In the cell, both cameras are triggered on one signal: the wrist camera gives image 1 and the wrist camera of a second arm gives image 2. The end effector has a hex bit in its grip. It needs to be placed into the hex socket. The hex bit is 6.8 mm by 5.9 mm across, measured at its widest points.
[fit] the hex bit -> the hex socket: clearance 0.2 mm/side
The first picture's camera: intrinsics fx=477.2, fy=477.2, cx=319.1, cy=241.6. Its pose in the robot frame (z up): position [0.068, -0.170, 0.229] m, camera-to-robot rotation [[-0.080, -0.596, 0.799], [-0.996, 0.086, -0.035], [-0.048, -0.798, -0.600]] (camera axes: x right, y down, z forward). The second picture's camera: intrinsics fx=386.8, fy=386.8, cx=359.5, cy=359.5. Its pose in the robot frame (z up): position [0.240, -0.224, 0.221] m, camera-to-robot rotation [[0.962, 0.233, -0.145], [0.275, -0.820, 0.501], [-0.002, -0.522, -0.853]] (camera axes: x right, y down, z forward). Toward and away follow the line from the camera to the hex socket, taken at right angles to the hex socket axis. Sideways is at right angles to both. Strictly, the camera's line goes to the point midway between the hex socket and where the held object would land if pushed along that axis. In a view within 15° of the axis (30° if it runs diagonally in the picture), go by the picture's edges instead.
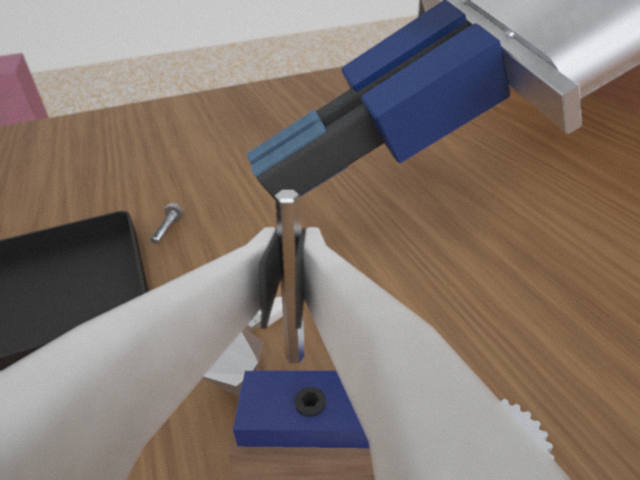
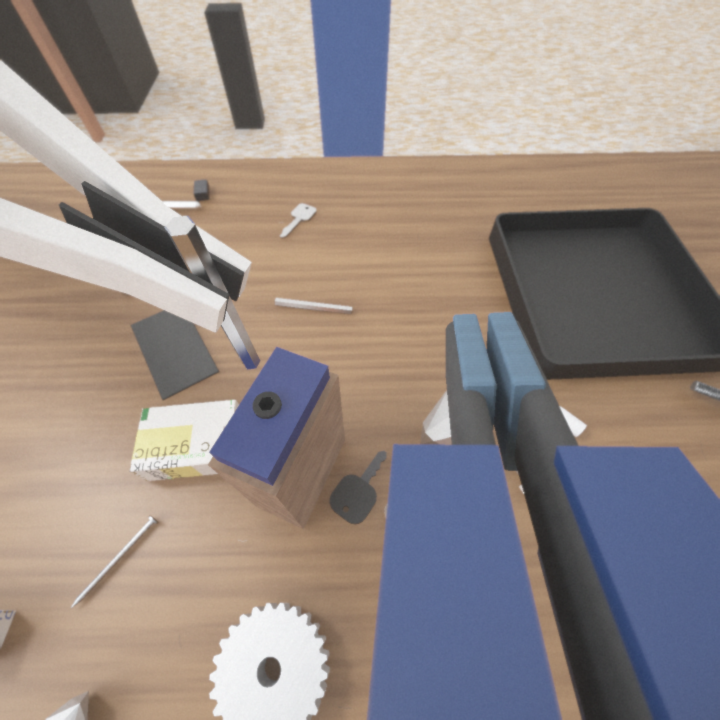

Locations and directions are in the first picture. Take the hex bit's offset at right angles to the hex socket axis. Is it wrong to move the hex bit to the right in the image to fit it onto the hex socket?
No

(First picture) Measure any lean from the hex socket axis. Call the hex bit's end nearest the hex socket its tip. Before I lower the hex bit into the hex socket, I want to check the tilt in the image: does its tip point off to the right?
No

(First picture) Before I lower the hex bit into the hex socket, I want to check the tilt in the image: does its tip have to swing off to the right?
Yes

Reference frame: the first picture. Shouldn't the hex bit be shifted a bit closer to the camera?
No

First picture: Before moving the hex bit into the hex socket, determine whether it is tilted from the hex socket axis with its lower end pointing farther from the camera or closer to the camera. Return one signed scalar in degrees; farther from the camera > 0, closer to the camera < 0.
-1
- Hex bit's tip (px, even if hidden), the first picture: x=294, y=357
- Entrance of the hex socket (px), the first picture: x=310, y=399
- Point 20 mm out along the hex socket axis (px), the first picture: x=306, y=366
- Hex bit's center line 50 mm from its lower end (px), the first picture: x=289, y=243
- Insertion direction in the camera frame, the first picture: [0.05, 0.80, 0.60]
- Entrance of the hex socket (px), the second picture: x=266, y=403
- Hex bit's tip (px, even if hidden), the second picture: x=251, y=362
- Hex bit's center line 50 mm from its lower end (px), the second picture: x=204, y=273
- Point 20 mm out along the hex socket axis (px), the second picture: x=255, y=381
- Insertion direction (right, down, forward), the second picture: [0.00, 0.52, 0.85]
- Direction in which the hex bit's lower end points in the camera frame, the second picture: [0.00, 0.48, 0.88]
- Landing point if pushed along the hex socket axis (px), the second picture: x=266, y=395
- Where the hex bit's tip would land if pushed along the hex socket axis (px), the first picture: x=300, y=403

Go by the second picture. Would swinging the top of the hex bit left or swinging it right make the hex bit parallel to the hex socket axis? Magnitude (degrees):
Right, 1 degree
